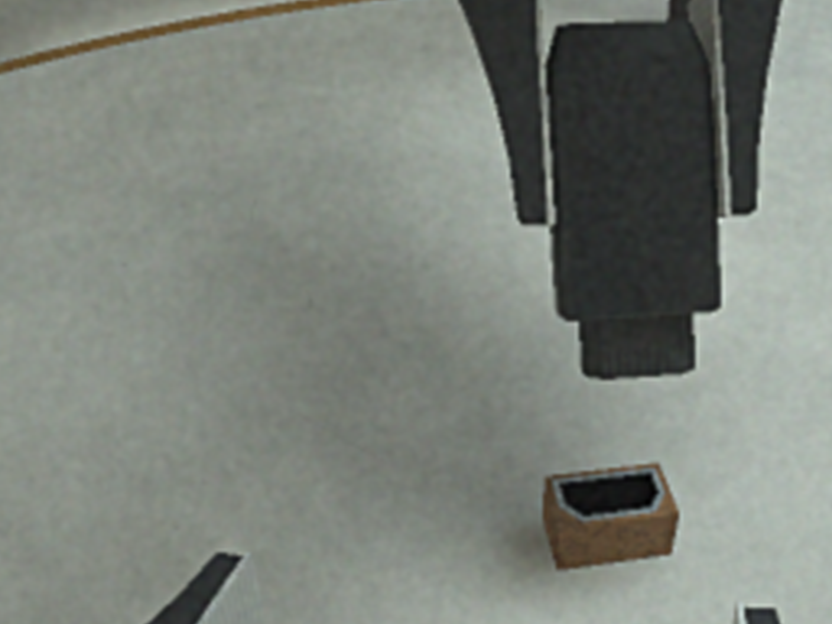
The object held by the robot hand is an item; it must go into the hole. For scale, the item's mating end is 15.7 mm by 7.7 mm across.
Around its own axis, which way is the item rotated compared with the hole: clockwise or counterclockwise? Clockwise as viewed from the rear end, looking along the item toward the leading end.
clockwise
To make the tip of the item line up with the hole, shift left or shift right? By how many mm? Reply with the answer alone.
left, 2.1 mm
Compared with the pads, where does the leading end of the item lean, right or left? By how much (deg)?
0°
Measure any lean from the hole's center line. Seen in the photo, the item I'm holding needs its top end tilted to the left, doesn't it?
No
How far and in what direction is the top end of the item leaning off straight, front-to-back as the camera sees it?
26° away from the camera
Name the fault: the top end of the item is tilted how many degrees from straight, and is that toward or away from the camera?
26 degrees away from the camera
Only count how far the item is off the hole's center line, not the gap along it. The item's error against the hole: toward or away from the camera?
Toward
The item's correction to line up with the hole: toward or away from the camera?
Away
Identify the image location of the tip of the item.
(639, 372)
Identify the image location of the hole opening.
(611, 494)
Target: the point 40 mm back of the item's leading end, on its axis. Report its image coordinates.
(624, 84)
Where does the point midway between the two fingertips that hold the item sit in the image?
(632, 220)
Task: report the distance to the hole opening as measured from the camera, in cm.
14.8 cm
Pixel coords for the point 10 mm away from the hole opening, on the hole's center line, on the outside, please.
(616, 451)
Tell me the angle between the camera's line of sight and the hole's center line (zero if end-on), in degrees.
45°
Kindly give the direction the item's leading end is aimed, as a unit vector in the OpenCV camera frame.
[0.06, 0.98, 0.21]
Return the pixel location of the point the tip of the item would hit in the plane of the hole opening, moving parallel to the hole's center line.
(620, 523)
